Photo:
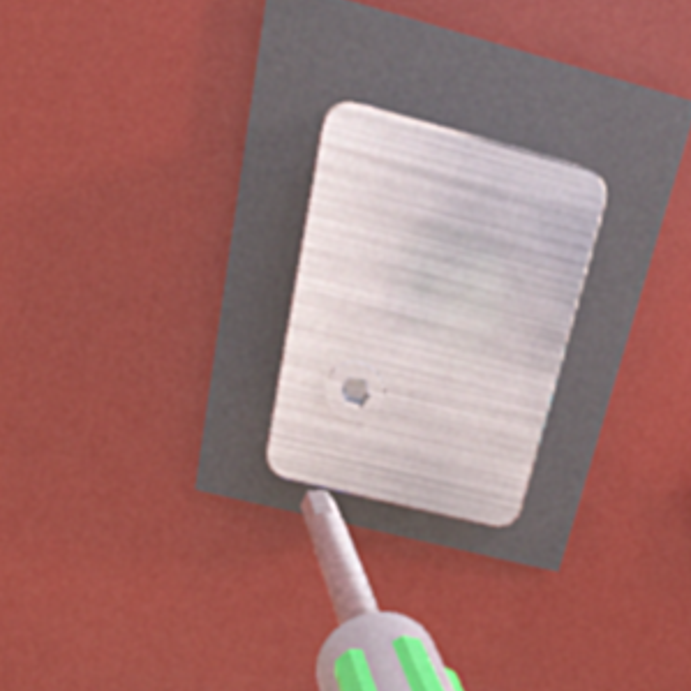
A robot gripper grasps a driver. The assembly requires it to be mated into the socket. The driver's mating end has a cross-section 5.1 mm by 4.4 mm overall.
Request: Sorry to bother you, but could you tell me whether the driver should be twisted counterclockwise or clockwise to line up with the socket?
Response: Clockwise
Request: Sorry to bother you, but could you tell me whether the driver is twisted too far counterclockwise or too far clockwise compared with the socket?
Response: Counterclockwise
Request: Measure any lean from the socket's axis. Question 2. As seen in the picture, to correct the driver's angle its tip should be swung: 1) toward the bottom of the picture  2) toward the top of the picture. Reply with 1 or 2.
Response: 1
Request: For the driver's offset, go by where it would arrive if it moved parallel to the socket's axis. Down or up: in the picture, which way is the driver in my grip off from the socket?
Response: up
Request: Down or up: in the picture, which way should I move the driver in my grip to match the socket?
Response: down
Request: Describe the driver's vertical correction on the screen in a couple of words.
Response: Move it down
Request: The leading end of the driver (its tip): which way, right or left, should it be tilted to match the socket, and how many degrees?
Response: Right, 13.0°
